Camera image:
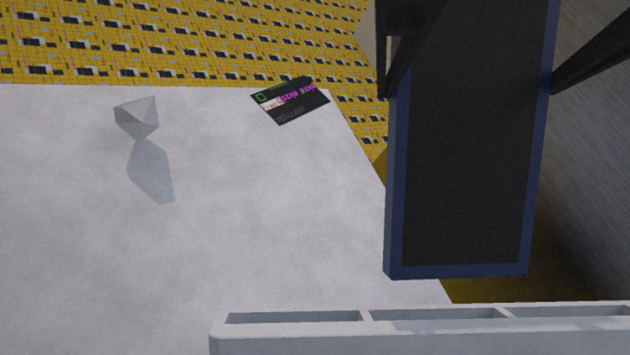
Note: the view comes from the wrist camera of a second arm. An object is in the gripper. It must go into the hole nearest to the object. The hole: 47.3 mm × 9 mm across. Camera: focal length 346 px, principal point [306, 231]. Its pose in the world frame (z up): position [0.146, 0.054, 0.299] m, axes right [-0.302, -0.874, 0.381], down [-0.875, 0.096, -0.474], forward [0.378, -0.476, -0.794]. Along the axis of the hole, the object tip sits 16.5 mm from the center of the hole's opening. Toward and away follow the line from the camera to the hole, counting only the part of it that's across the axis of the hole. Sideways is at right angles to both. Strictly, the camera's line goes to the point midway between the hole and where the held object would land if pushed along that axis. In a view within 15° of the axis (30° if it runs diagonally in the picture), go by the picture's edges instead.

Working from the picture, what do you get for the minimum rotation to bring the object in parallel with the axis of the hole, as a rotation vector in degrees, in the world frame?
[0, 0, 0]
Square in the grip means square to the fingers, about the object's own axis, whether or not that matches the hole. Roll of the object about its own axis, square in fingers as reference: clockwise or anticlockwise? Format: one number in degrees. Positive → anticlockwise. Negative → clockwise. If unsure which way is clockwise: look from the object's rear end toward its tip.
3
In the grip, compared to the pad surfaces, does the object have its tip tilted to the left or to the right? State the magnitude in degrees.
Left, 1 degree
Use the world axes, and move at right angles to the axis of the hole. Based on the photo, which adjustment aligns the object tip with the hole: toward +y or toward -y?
-y
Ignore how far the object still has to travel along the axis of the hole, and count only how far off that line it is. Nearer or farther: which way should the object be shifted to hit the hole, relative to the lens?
Farther
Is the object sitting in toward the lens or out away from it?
in
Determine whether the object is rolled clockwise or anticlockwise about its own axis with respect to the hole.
Anticlockwise
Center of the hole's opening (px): [436, 313]
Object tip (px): [453, 276]
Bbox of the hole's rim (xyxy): [367, 307, 508, 320]
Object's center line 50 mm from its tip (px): [466, 115]
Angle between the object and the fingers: 72 degrees
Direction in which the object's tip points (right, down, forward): [0.00, 0.98, 0.19]
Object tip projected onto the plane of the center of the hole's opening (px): [449, 323]
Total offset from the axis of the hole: 8 mm
